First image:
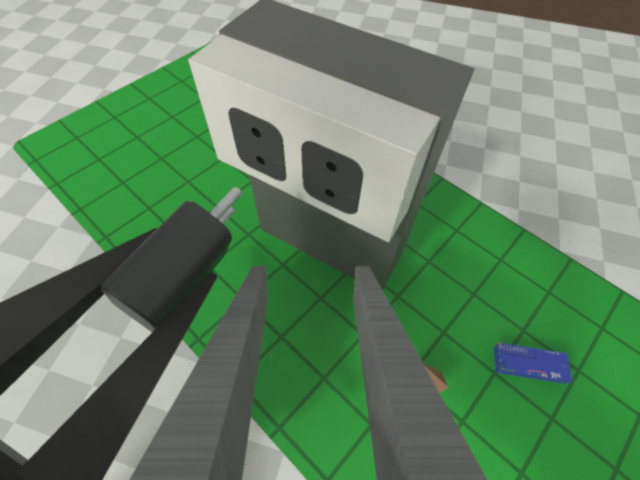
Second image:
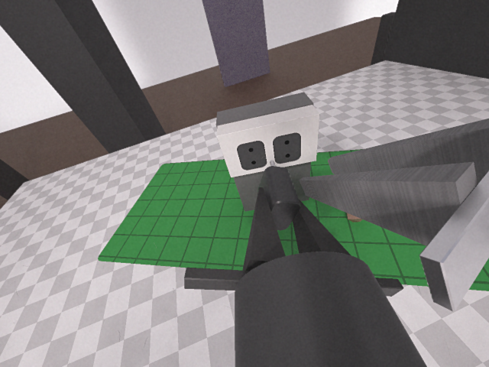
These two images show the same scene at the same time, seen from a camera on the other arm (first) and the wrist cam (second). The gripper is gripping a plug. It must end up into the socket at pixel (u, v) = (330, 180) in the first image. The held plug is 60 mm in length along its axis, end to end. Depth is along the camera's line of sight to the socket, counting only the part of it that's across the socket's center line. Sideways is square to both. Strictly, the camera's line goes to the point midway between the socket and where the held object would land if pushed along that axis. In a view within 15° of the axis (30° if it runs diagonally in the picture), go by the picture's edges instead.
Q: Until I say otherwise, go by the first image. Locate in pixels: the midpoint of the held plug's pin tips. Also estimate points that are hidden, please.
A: [234, 199]
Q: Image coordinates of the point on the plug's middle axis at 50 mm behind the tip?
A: [151, 291]
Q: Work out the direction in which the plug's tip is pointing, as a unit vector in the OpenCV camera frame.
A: [0.51, -0.72, 0.46]
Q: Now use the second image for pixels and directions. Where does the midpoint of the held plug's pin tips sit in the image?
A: [269, 168]
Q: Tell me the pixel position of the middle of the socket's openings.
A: [287, 149]
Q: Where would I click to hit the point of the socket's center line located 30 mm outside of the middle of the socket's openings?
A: [293, 165]
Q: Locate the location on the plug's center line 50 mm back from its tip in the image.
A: [278, 207]
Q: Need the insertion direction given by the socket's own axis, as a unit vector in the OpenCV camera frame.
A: [-0.07, -0.68, 0.73]
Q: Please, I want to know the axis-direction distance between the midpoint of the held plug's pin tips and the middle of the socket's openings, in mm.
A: 36.9 mm
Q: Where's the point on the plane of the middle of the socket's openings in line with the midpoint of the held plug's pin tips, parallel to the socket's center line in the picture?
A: [264, 148]
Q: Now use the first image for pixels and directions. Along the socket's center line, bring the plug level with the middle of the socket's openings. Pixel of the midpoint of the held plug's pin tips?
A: [282, 147]
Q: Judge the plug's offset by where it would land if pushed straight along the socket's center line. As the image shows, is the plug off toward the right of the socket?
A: No
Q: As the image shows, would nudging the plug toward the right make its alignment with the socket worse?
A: No
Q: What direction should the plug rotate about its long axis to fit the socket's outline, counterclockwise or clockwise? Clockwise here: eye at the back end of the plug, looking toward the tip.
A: counterclockwise
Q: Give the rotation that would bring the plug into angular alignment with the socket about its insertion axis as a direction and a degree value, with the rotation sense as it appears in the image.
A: anticlockwise 23 deg
